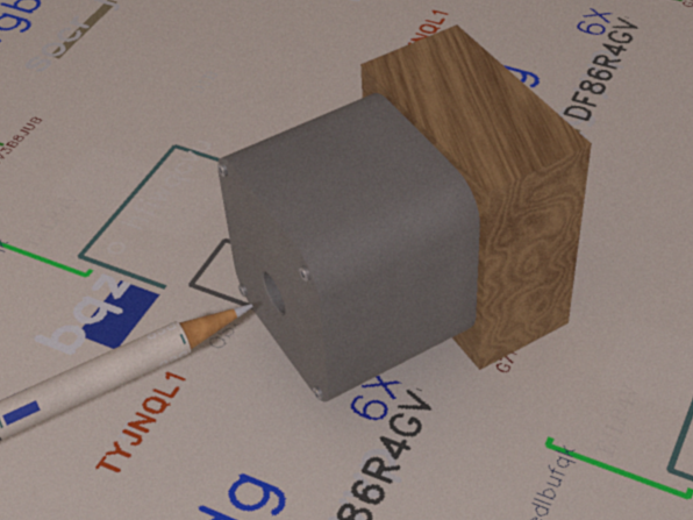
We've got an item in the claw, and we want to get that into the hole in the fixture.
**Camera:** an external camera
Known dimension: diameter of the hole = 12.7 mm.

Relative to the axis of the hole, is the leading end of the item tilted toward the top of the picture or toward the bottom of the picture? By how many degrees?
0.7 deg down

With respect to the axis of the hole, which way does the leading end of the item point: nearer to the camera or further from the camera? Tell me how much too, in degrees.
0.1 deg nearer

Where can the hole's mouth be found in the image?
(273,293)

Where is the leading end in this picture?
(251,305)

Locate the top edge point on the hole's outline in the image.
(263,272)

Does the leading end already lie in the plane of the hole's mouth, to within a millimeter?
No

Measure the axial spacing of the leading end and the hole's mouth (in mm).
7

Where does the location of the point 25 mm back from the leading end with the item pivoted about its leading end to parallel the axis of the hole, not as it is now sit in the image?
(170,344)

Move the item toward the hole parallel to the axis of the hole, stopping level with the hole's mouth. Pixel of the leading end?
(273,295)
